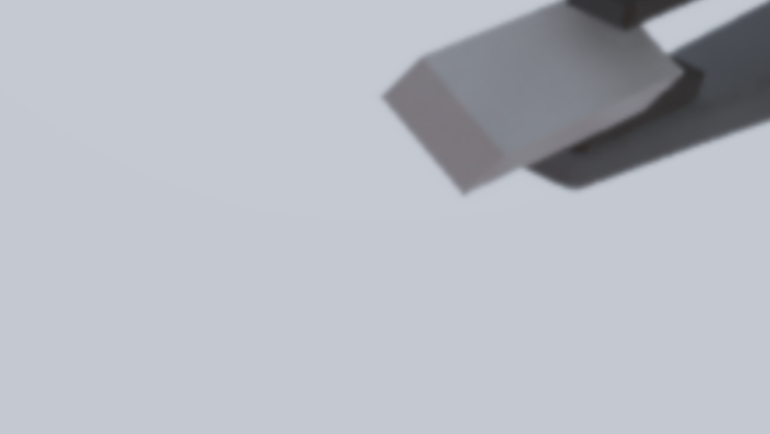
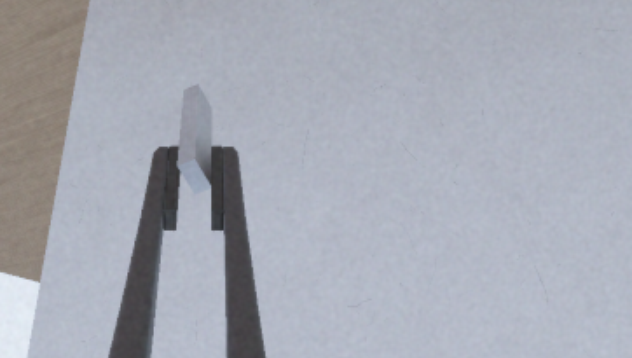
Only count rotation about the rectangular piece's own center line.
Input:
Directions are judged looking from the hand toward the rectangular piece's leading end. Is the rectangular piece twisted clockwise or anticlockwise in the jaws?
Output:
Anticlockwise
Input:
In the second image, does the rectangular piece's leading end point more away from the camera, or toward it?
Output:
Away
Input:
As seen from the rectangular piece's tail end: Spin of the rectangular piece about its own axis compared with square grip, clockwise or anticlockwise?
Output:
Anticlockwise
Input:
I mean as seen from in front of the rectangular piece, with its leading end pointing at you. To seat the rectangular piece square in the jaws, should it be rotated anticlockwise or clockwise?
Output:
Anticlockwise
